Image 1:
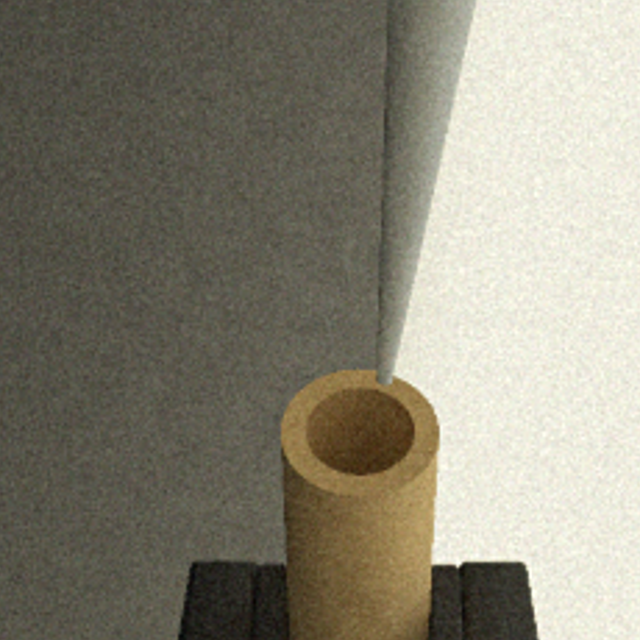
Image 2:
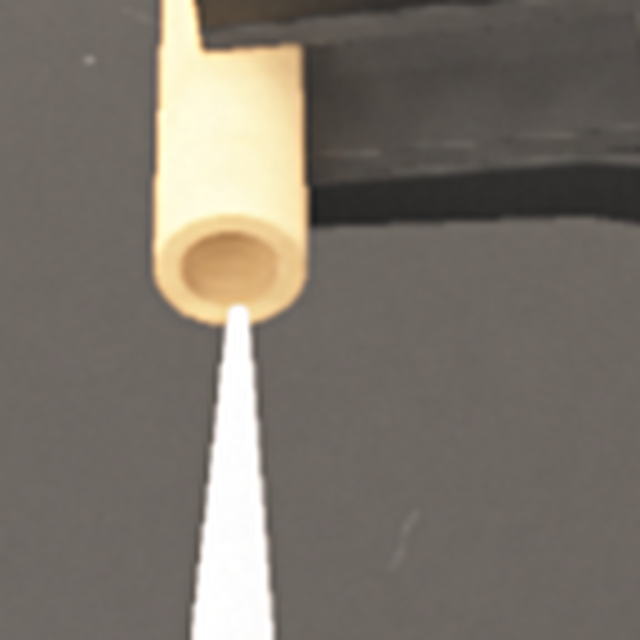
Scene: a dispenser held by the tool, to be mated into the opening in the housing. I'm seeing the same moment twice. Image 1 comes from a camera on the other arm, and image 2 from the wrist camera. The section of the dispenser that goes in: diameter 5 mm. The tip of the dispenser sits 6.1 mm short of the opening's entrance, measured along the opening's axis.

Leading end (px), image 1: (384, 378)
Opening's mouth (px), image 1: (360, 430)
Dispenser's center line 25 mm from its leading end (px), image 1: (423, 65)
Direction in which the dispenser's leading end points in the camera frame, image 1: [-0.08, 0.74, 0.67]
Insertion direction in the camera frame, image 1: [-0.01, 0.74, 0.68]
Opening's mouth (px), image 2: (230, 269)
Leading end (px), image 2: (238, 313)
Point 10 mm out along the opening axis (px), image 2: (229, 371)
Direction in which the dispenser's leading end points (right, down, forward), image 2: [0.01, -0.68, 0.73]
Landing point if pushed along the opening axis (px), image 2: (238, 252)
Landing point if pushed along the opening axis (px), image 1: (383, 439)
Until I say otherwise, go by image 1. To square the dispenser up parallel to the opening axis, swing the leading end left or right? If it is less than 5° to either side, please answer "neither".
neither
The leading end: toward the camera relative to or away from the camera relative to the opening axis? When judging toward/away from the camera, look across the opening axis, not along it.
Toward
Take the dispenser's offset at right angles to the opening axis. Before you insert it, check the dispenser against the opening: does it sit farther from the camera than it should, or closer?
Closer
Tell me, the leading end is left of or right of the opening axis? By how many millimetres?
Right, 1.5 mm
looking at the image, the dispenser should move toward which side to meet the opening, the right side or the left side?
the left side
